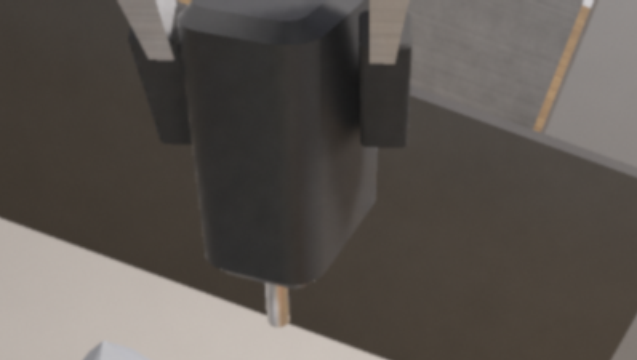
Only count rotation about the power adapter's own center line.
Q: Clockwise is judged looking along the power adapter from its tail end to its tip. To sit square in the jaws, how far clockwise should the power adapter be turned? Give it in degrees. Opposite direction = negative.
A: -19
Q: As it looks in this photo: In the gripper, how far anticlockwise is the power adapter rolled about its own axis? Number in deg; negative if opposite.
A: -19
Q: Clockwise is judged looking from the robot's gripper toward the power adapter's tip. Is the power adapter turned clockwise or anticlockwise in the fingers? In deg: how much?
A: 19 degrees clockwise
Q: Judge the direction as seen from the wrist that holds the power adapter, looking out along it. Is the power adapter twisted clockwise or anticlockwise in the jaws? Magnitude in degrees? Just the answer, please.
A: 19 degrees clockwise
